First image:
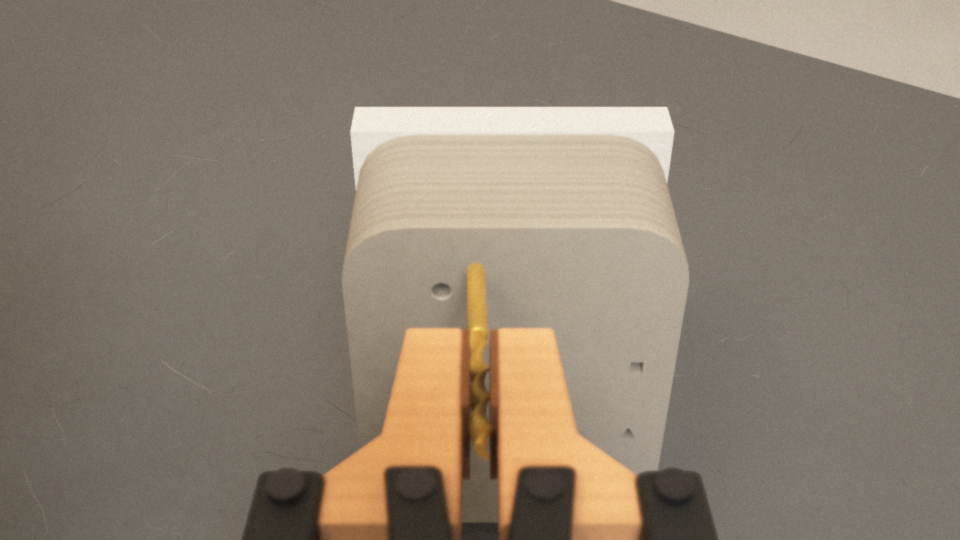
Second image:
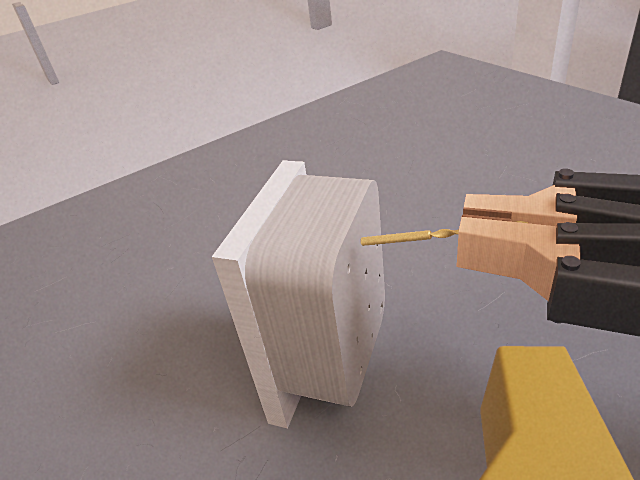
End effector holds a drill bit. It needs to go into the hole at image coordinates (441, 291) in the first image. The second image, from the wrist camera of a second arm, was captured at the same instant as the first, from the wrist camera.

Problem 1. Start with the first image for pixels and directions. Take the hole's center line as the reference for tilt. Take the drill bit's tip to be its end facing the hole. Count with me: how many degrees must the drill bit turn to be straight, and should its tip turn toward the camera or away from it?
14 degrees, toward the camera.
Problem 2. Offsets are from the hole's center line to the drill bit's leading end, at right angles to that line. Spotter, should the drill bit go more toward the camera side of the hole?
No
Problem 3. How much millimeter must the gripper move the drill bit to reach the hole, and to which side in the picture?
6.2 mm to the left
